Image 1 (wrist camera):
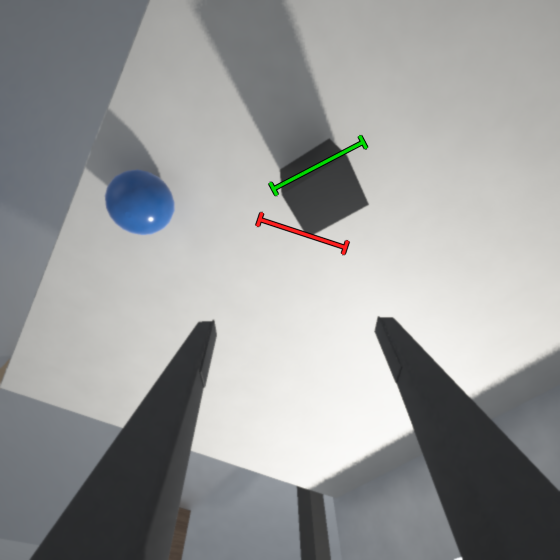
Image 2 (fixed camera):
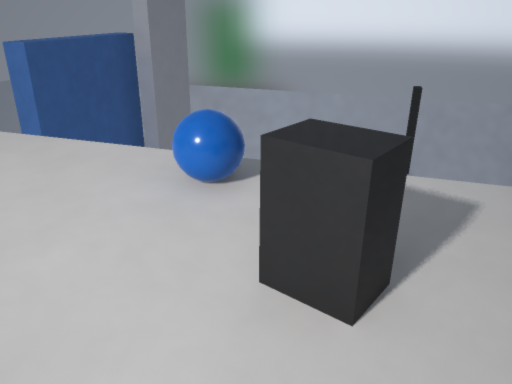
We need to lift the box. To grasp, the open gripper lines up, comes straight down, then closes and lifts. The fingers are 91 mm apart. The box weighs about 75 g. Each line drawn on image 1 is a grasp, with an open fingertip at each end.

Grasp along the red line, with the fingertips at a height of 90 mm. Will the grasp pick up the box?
No.

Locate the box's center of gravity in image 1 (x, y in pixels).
(319, 185)
